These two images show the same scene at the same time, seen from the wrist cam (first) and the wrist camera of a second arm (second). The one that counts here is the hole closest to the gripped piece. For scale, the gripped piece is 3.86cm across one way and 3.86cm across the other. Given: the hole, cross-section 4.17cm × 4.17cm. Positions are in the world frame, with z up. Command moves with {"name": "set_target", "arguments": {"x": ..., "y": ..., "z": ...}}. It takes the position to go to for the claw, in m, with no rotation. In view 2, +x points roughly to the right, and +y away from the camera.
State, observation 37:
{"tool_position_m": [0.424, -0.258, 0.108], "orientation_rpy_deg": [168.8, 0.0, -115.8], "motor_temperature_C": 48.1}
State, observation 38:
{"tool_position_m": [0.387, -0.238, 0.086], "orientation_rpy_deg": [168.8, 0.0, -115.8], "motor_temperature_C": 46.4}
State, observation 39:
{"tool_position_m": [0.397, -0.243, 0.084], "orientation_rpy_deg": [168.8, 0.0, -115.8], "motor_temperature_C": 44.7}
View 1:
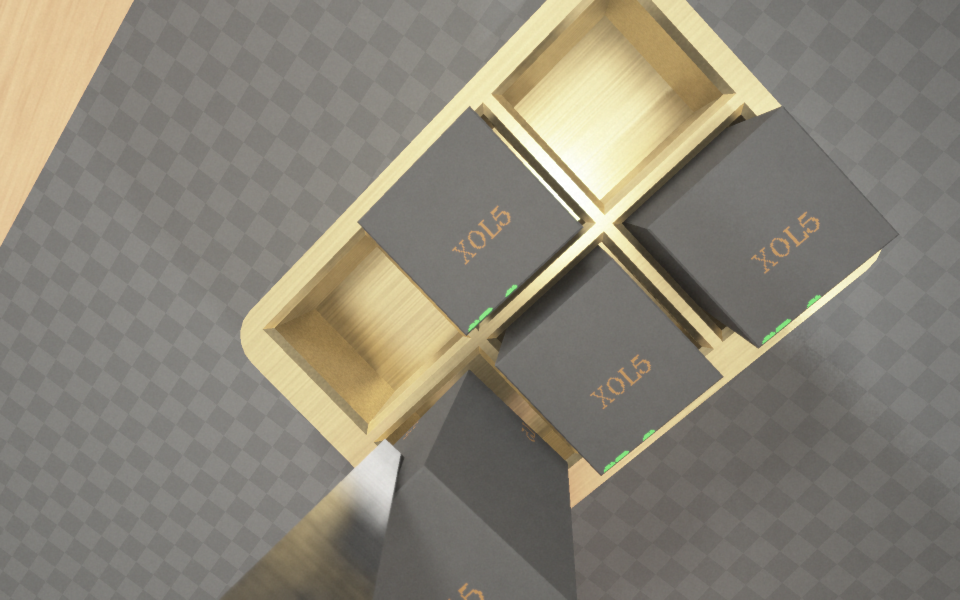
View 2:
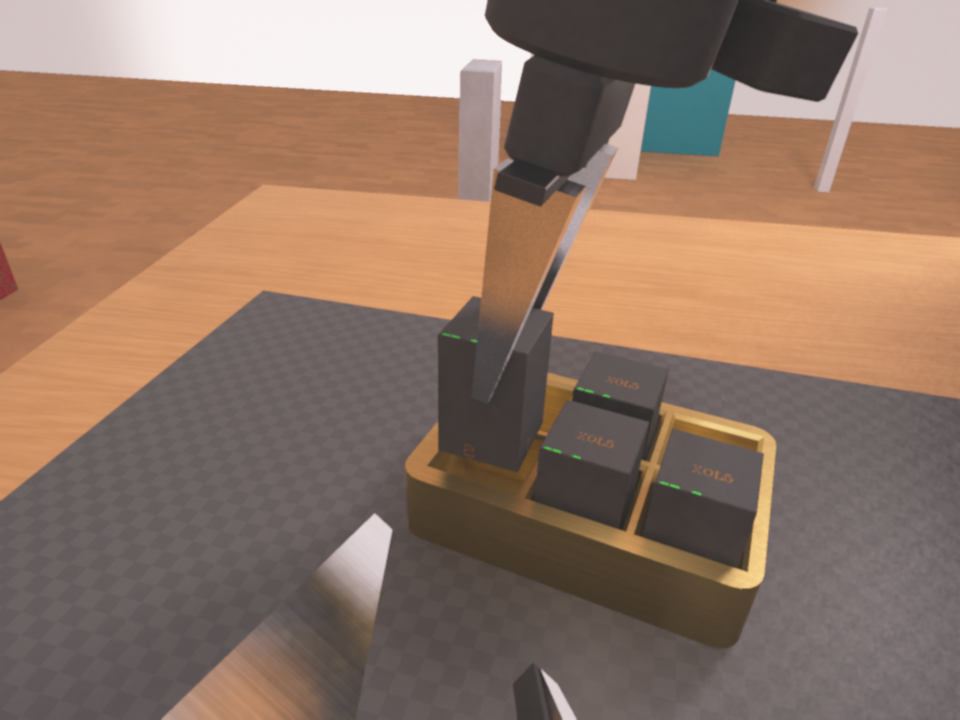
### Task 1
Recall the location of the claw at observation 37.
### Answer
[0.424, -0.258, 0.108]
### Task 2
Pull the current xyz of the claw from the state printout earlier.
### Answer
[0.397, -0.243, 0.084]
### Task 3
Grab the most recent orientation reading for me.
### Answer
[168.8, 0.0, -115.8]
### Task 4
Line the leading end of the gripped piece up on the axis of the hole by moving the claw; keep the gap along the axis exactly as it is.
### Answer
{"name": "set_target", "arguments": {"x": 0.397, "y": -0.243, "z": 0.084}}
